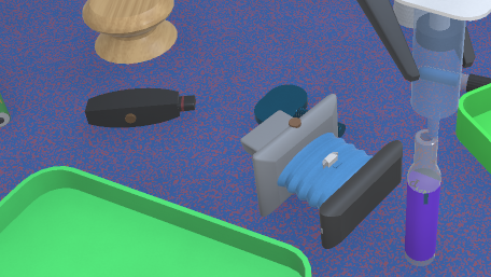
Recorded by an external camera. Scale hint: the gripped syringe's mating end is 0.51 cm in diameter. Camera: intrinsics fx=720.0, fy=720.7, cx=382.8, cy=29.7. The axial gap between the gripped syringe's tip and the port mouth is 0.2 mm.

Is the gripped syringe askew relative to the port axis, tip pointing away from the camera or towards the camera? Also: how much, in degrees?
towards, 1°
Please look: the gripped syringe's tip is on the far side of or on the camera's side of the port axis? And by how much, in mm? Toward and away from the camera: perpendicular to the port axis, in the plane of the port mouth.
far side, 0.9 mm
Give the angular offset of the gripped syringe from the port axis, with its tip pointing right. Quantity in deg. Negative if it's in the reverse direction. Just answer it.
0
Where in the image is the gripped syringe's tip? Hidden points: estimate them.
[432, 135]
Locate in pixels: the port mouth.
[426, 136]
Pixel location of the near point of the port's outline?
[426, 141]
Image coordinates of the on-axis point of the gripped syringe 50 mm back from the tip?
[438, 35]
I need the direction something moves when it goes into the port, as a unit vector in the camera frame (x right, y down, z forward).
[-0.01, 0.81, 0.58]
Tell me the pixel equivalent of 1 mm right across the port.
2.4
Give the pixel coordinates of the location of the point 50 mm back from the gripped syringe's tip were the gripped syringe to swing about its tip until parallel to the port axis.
[439, 36]
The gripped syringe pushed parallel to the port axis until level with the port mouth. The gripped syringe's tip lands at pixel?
[432, 135]
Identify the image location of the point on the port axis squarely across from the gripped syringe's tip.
[426, 136]
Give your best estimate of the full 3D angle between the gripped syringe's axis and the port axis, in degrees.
1°
